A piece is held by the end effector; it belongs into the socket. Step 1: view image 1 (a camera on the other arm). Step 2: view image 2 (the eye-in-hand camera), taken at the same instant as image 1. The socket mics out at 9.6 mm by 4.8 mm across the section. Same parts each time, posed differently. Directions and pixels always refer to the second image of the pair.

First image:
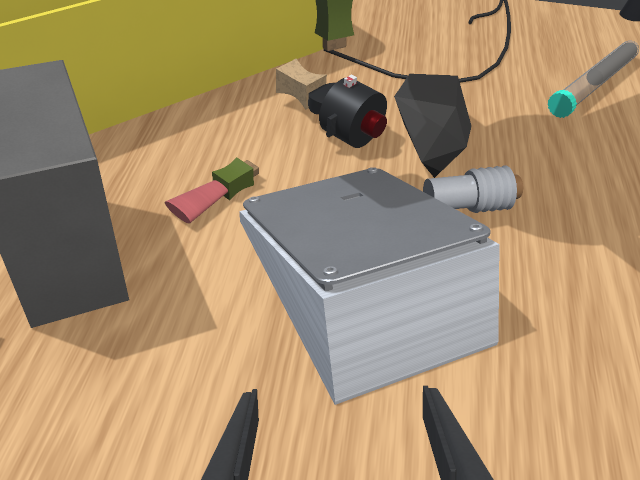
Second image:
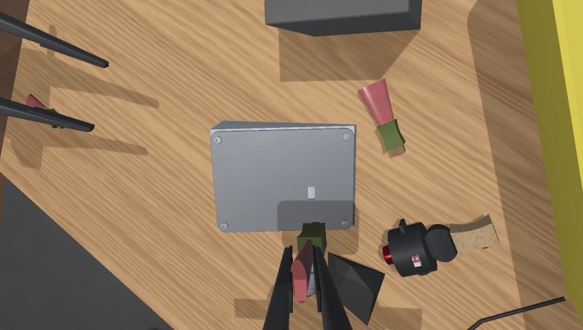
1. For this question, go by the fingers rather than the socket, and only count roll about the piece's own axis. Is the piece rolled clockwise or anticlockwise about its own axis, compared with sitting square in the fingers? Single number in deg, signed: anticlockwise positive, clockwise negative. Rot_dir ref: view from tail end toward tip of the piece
4
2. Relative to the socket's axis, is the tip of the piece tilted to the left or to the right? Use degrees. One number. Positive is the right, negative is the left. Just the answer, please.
11
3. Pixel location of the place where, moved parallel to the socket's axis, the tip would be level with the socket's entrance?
[310, 189]
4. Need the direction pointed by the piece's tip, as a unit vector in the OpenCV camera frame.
[0.20, -0.24, 0.95]

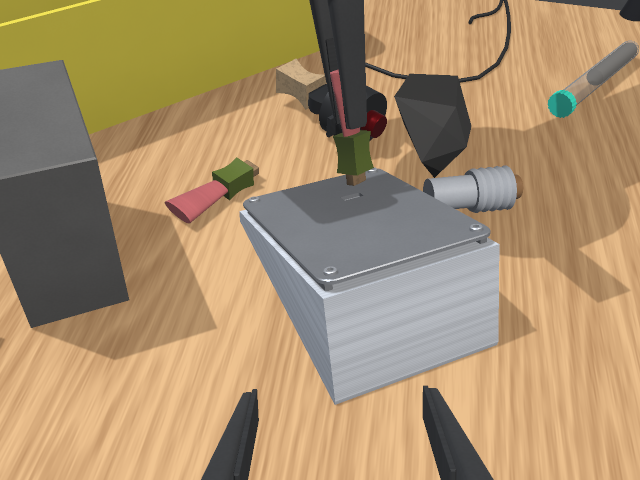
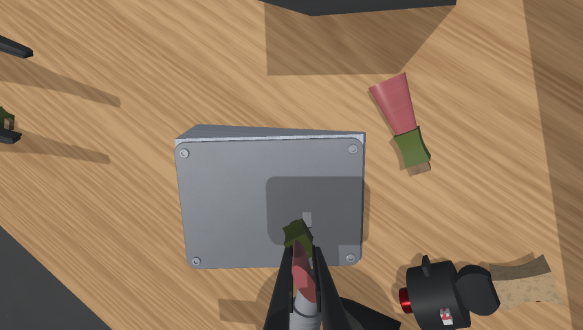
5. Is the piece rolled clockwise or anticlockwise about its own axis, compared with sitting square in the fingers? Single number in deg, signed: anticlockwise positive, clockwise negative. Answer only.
26
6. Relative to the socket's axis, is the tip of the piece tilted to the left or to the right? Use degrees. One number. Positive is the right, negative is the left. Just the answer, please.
-3
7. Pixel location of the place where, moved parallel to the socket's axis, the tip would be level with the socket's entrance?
[297, 221]
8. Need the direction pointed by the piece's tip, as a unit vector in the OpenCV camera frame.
[-0.05, -0.28, 0.96]

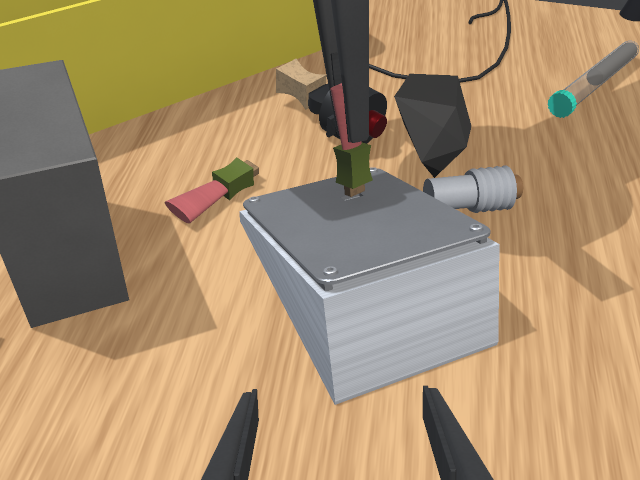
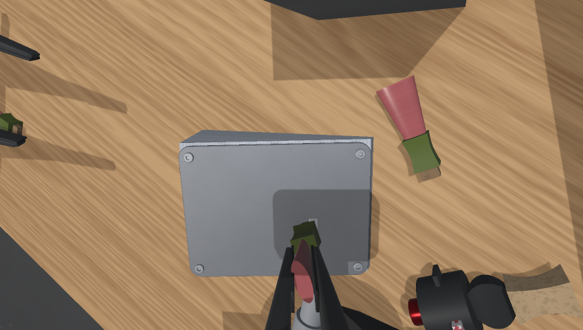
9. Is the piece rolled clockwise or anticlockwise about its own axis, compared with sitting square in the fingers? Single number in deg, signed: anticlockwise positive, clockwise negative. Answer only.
17
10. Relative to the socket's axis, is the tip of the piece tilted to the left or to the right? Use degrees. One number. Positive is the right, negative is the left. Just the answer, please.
3
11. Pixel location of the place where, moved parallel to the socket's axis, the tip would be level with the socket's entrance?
[307, 227]
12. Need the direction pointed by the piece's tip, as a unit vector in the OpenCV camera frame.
[0.08, -0.24, 0.97]

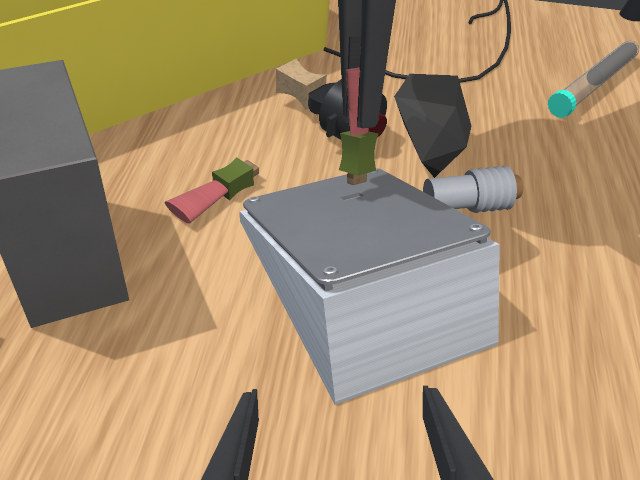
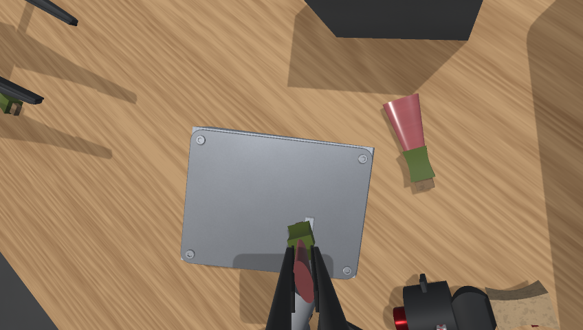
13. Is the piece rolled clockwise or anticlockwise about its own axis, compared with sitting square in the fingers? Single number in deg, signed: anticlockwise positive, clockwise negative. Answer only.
14
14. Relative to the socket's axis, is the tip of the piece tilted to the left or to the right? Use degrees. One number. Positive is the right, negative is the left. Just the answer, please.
3
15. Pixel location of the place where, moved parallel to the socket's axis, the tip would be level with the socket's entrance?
[300, 225]
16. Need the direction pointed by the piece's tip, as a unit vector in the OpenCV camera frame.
[0.00, -0.24, 0.97]

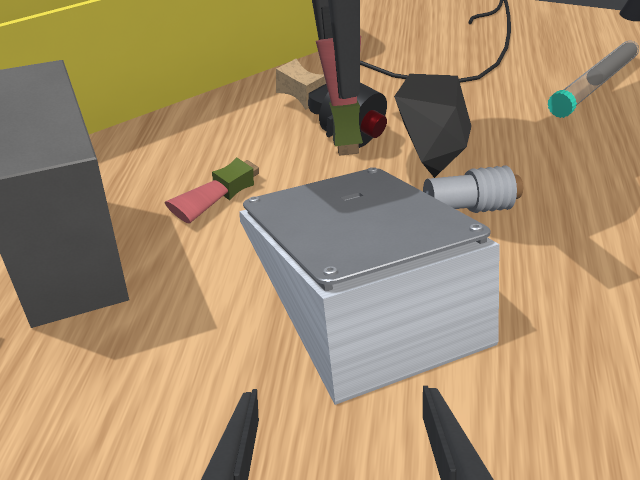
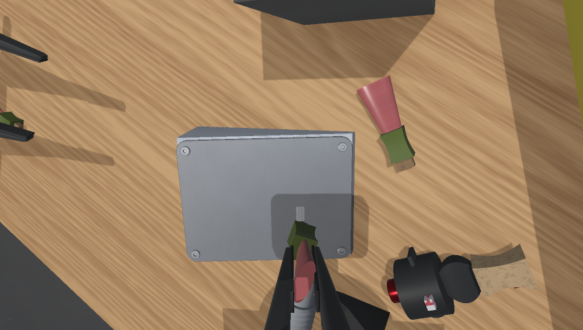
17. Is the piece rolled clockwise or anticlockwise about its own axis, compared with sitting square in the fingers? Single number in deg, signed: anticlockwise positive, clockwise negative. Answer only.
-20
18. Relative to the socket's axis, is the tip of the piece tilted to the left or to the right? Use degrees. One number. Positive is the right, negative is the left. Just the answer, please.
0
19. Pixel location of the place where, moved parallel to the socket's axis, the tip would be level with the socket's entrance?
[300, 214]
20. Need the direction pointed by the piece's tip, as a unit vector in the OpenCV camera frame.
[0.00, -0.24, 0.97]

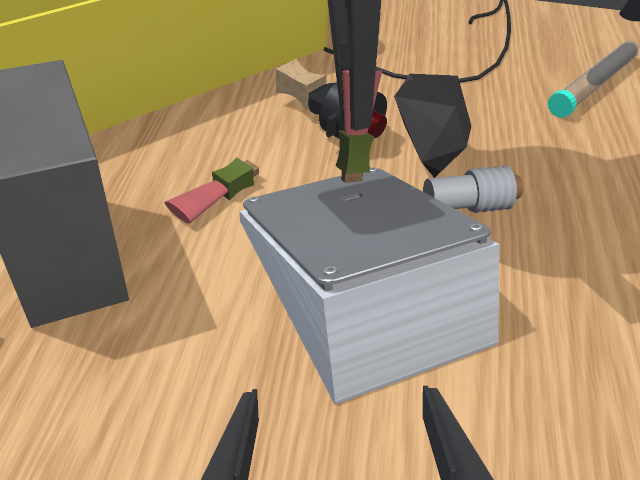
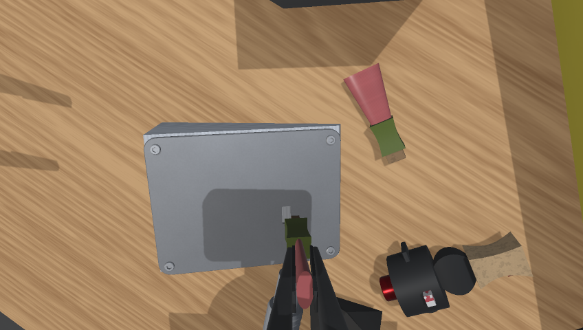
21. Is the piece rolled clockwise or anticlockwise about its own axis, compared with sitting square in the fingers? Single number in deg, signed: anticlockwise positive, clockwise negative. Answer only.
-1
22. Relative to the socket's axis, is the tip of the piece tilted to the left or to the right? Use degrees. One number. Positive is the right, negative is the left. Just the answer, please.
7
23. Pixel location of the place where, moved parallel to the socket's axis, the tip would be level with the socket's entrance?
[293, 218]
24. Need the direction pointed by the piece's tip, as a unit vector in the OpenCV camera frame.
[-0.07, -0.39, 0.92]
